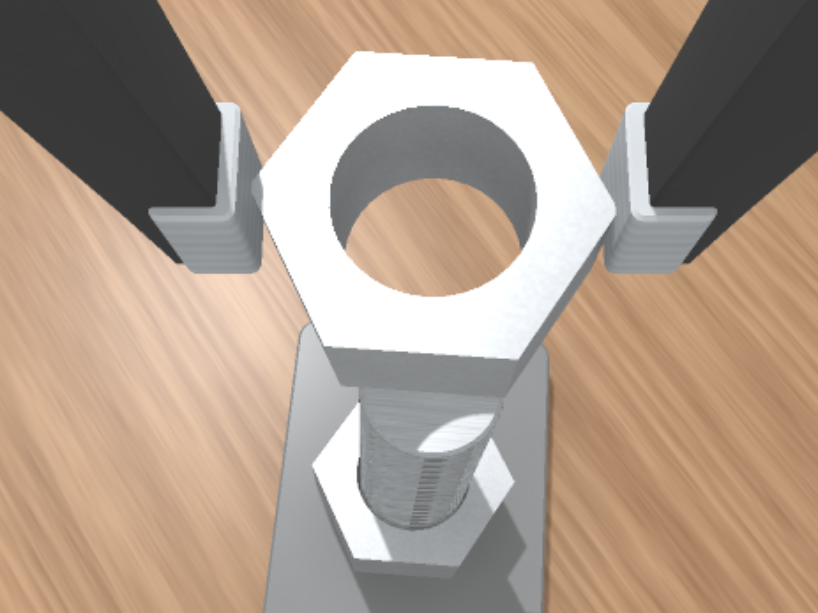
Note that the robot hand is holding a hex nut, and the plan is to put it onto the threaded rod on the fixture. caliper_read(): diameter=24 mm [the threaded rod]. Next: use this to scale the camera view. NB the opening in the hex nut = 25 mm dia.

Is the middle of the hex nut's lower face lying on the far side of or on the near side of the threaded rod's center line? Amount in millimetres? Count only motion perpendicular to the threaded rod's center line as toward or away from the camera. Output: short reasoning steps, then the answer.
Lower end at (433, 259), threaded rod at (432, 386)
Gap along the axis ≈ 22.8 mm
Pushed straight on, it lands at (423, 322)
Its miss has a component of 61.5 px to the far side
Scale that way ≈ 5.77 px/mm
Offset = 61.5 / 5.77 = 10.7 mm
=> Far side, 10.7 mm
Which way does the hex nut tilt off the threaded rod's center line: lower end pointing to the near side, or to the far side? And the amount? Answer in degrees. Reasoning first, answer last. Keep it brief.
If it were straight, the hex nut would be seen about 27° from end-on
It's seen about 21° from end-on
Its top leans 27 - 21 = 6° to the near side, so its lower end points to the far side
=> Far side, 6 deg
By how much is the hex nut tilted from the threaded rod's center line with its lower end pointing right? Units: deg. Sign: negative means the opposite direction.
3
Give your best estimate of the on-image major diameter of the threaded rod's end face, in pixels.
136 px
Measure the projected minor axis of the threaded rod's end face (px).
128 px
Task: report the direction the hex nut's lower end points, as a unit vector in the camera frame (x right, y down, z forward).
[0.00, 0.26, 0.96]
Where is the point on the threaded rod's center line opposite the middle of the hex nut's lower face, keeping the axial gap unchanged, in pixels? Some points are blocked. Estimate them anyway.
(443, 332)
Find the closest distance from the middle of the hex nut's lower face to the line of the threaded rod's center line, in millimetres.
11.2 mm
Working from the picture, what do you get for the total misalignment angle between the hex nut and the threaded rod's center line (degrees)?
7 deg
